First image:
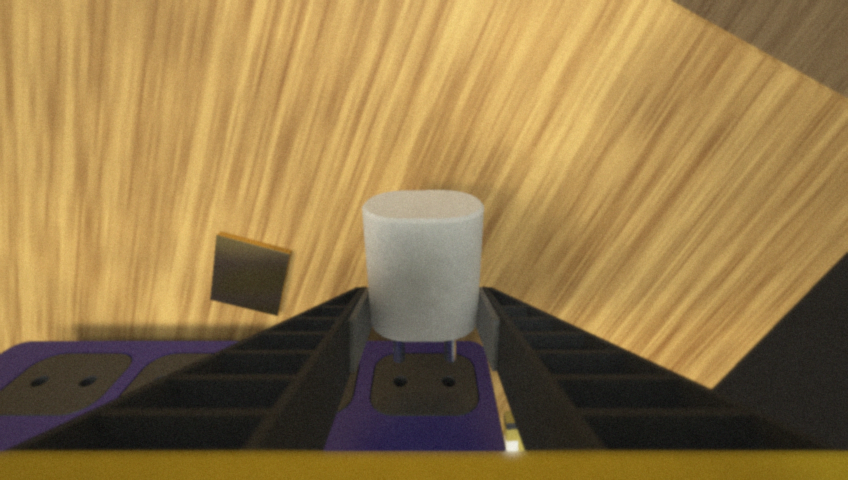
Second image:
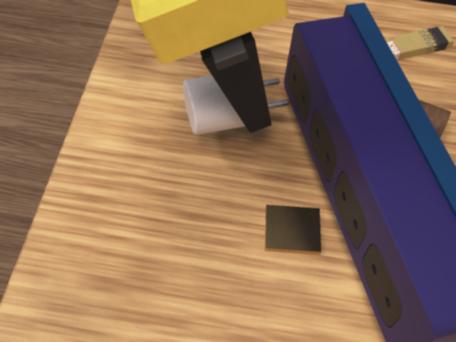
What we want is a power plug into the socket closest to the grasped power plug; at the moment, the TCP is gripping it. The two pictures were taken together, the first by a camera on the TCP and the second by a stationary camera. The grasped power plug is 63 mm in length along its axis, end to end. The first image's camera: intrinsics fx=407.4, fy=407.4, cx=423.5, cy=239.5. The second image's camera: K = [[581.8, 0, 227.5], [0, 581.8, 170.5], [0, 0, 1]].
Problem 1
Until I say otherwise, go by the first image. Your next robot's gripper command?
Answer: It's lined up and straight, so slide it straight in.
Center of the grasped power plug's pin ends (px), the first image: (424, 359)
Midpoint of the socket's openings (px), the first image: (424, 381)
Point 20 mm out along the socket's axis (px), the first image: (424, 340)
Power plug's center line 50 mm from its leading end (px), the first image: (423, 241)
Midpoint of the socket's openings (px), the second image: (299, 89)
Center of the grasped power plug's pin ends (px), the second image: (283, 91)
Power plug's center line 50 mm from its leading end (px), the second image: (209, 104)
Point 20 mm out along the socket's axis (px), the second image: (270, 93)
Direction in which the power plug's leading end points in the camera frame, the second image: [0.97, -0.18, 0.18]
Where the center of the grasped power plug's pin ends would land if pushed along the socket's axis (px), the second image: (299, 89)
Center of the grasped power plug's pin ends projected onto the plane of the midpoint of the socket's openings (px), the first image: (424, 381)
